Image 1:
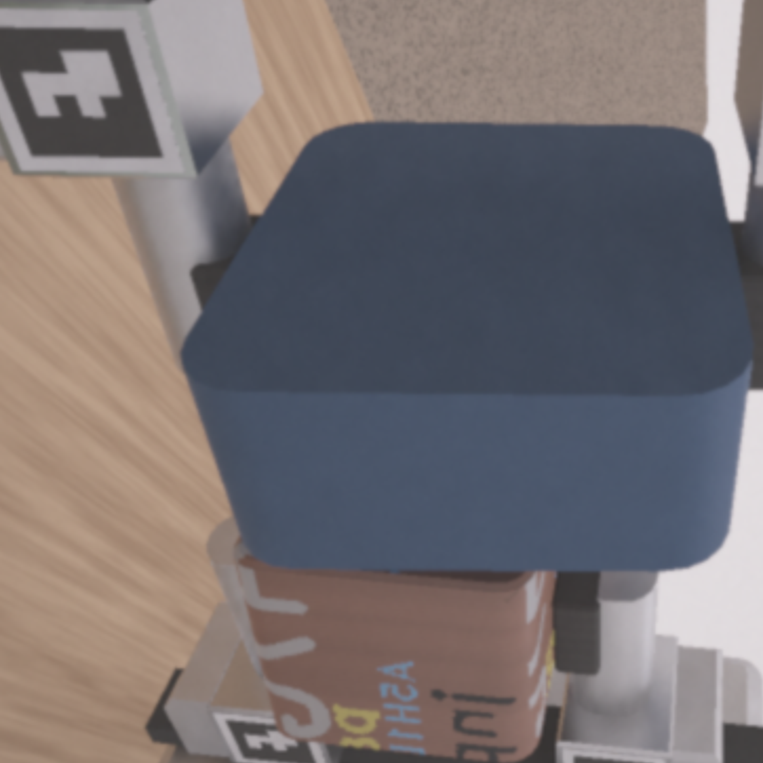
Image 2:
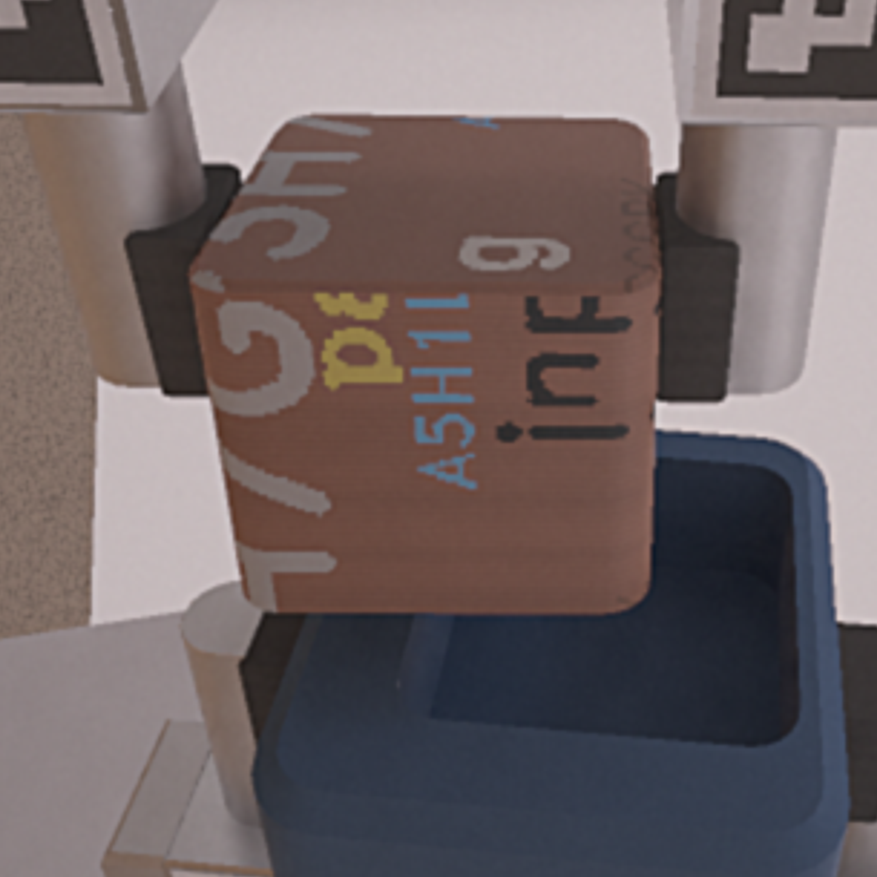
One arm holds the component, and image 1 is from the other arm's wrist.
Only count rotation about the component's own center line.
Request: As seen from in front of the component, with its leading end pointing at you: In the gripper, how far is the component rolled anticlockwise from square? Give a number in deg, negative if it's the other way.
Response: 0
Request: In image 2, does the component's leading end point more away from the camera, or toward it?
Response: away
